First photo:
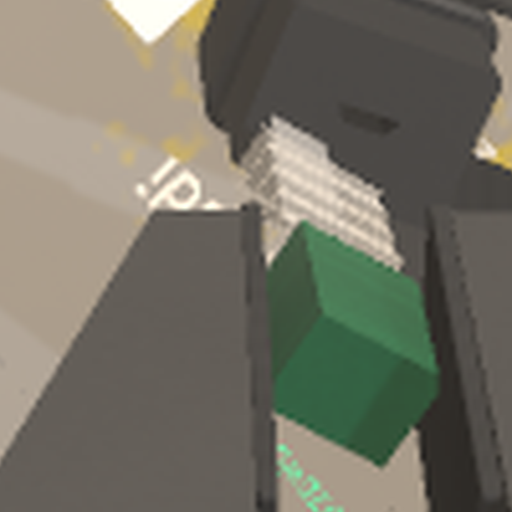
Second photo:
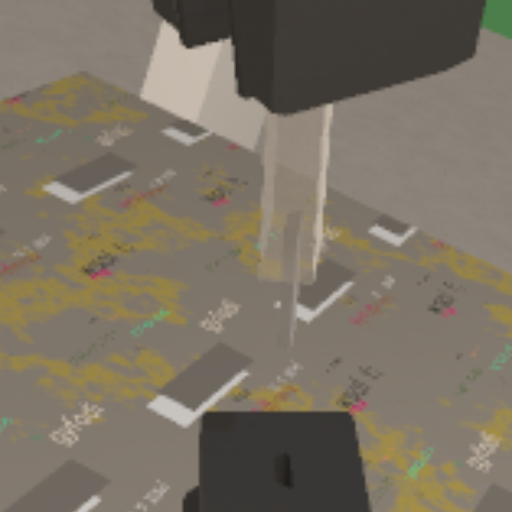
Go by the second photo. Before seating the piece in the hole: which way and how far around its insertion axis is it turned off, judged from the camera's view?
clockwise 10°
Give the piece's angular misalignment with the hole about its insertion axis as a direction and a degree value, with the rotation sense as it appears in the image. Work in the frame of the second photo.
clockwise 10 deg
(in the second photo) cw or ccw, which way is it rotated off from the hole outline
cw
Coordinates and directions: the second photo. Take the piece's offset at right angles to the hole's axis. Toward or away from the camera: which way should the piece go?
Toward the camera
